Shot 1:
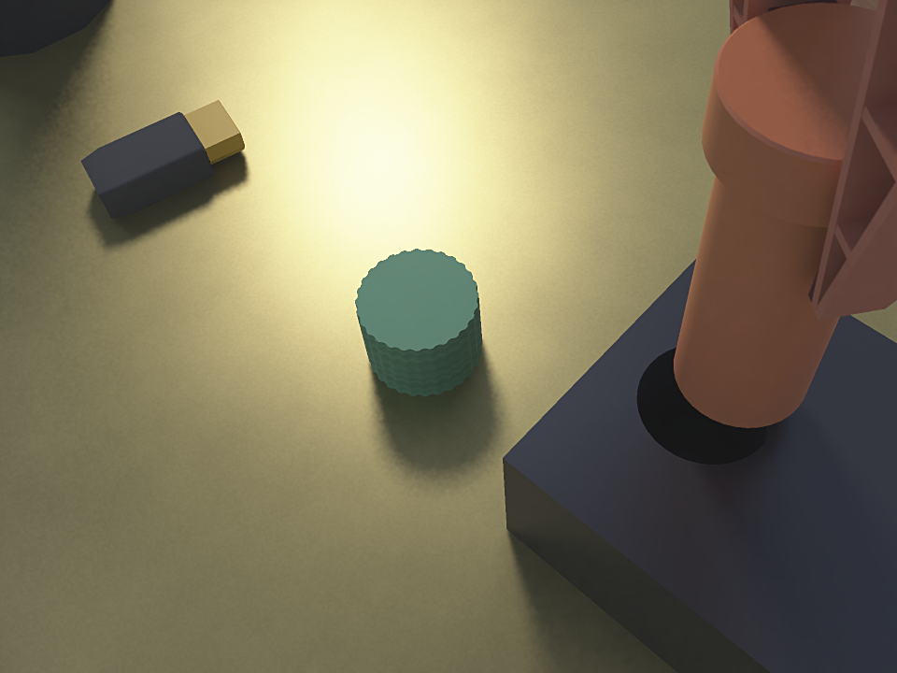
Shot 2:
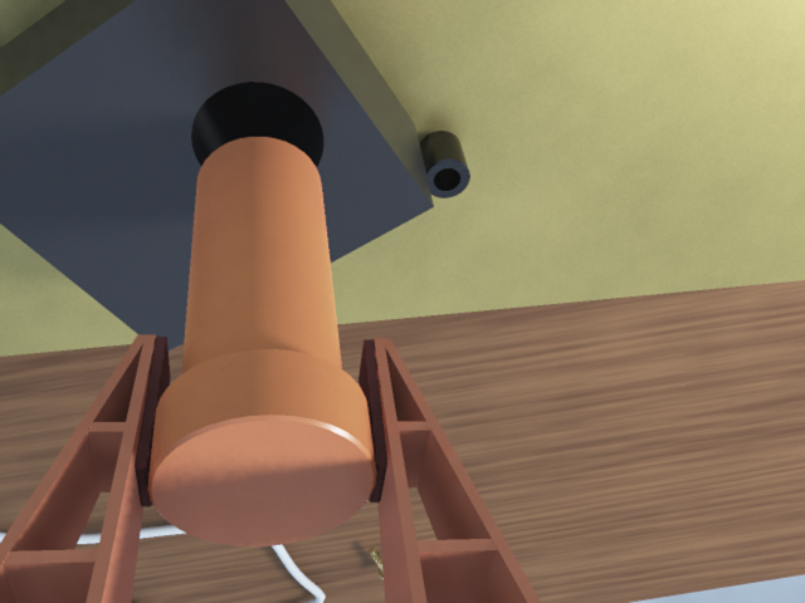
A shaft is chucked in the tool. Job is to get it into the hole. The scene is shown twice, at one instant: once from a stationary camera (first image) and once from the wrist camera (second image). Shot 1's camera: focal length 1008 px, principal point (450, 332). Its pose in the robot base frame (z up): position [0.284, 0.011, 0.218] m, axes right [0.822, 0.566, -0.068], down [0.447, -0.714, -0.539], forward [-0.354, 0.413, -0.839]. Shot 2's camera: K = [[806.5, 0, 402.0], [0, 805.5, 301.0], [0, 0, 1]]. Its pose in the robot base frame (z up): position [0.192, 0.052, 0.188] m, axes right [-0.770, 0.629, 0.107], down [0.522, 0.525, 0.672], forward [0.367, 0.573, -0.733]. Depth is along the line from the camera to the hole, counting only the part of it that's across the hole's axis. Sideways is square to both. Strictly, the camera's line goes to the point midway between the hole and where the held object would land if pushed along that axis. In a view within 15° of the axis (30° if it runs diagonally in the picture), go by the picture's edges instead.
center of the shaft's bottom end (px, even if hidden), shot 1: (738, 375)
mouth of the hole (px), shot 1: (706, 401)
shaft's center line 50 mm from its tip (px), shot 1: (795, 202)
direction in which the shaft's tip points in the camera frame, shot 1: [0.06, 0.57, 0.82]
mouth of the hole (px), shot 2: (258, 142)
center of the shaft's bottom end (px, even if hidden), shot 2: (259, 184)
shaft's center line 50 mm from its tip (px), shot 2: (262, 360)
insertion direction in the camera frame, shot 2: [-0.11, -0.67, 0.73]
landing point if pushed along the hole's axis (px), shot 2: (260, 164)
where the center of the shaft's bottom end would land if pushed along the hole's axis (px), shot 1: (732, 395)
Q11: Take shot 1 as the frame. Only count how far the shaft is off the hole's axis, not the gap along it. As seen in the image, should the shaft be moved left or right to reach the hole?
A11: Left
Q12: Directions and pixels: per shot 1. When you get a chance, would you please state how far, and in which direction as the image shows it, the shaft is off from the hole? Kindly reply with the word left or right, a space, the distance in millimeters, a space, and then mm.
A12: right 4.3 mm
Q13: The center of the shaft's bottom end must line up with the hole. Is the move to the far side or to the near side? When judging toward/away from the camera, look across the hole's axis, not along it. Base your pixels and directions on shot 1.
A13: near side
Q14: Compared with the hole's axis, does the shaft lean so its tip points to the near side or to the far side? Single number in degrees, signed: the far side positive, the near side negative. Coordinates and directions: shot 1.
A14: -2.0
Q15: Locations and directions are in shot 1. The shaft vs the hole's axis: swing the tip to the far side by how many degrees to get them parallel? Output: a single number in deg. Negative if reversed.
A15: +2.0
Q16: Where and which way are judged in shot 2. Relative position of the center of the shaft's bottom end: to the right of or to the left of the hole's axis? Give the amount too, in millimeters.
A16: right, 0.7 mm
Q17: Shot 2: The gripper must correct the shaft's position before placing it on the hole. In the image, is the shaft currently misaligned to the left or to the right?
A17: To the right
